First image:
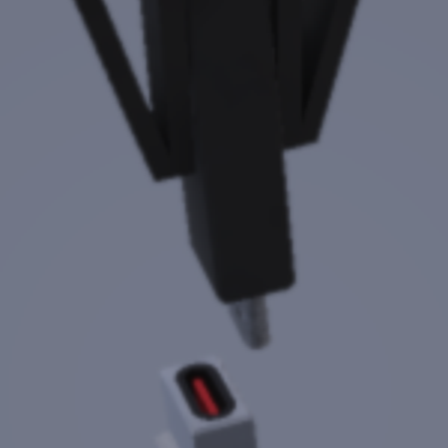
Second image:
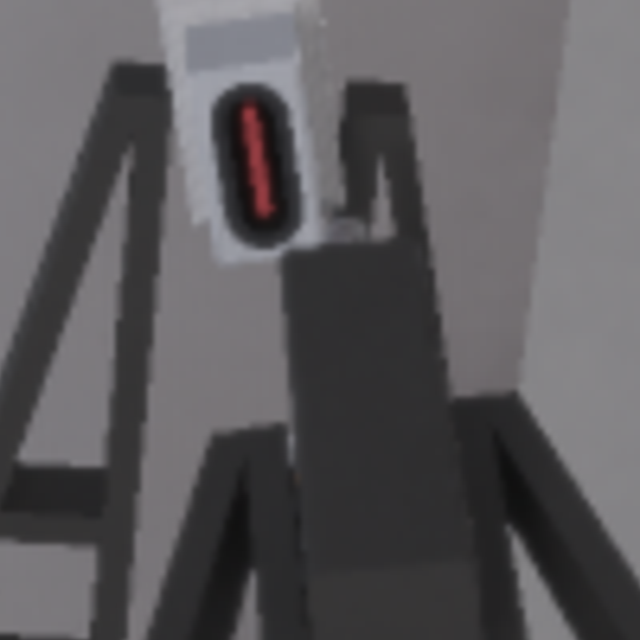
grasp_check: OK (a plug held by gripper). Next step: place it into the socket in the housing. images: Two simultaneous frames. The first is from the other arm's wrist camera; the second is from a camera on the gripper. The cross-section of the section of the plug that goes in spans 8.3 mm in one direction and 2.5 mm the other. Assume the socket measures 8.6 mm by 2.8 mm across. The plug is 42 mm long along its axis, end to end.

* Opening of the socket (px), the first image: (205, 391)
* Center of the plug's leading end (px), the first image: (249, 328)
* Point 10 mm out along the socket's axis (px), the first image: (193, 310)
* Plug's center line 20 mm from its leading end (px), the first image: (228, 146)
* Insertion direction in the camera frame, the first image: [0.10, 0.80, 0.59]
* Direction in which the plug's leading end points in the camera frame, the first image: [0.10, 0.80, 0.59]
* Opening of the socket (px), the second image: (257, 166)
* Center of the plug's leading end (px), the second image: (350, 283)
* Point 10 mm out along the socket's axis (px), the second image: (262, 237)
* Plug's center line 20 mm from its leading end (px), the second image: (371, 450)
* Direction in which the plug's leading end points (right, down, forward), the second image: [-0.07, -0.42, 0.91]
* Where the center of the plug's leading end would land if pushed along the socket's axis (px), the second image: (342, 218)
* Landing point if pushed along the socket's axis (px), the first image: (258, 400)
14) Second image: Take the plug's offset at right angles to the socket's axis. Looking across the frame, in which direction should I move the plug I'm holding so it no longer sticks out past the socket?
To the left.
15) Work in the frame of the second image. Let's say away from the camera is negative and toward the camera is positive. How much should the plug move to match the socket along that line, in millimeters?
+4 mm
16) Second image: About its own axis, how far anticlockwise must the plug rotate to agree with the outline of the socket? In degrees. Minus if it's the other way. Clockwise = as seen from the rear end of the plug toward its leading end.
3
